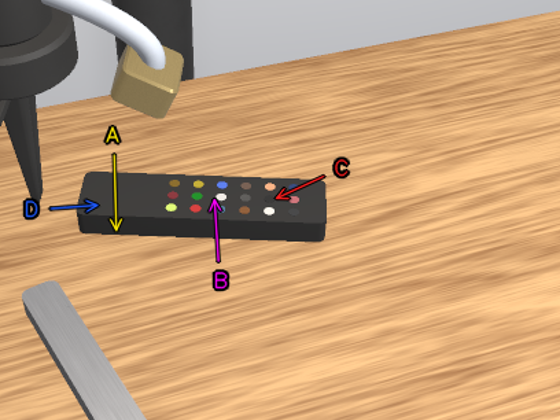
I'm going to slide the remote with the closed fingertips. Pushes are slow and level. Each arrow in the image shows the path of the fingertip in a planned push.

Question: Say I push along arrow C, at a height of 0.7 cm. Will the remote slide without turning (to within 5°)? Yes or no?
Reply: No
